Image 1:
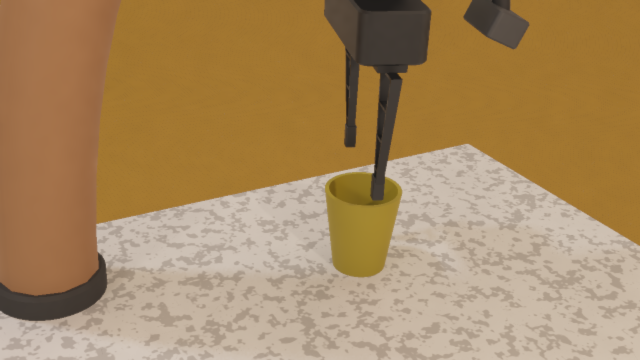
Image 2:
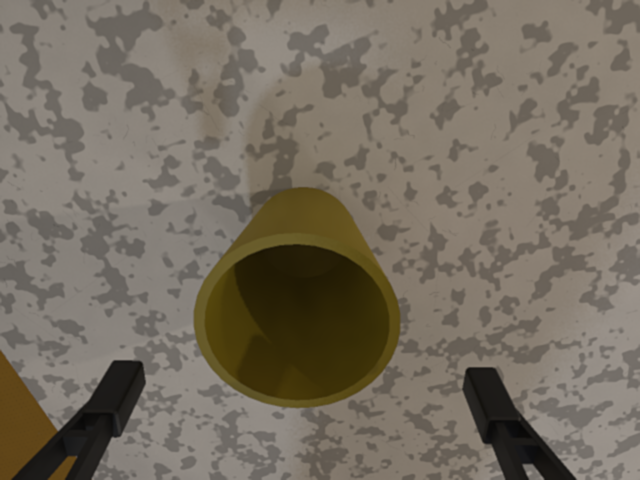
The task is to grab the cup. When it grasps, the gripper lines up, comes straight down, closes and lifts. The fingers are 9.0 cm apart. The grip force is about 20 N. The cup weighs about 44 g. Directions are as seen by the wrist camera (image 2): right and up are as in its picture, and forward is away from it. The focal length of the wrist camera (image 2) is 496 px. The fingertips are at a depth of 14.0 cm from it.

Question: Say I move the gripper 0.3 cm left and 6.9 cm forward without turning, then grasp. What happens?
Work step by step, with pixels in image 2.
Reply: Open fingertips: (195, 328) and (408, 332)
Their height above the table: 2.9 cm
Way in: clear.
The fingers overlap it by 4.4 cm from their tips.
They meet a corner or a slope.
That's too steep for friction to hold.
Answer: It slips out as the fingers close.

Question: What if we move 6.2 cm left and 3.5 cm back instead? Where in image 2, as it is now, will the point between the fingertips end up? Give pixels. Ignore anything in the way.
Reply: (7, 421)

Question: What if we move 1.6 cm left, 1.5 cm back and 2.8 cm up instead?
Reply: (239, 282)

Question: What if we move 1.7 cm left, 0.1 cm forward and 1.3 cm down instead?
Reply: (243, 421)

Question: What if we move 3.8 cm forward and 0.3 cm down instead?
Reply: (308, 355)
